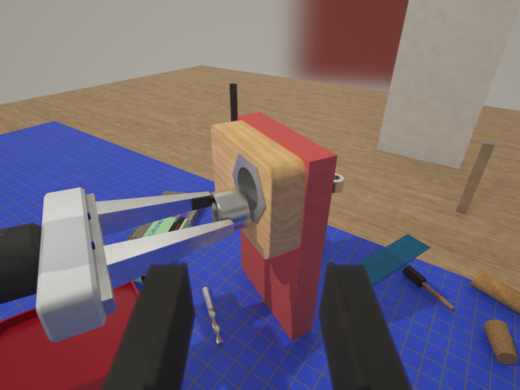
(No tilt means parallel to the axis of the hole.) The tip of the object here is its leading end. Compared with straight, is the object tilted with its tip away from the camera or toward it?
It's tilted with its tip toward the camera.

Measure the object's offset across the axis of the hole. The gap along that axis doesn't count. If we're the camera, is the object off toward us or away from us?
away from us

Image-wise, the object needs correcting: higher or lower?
Higher
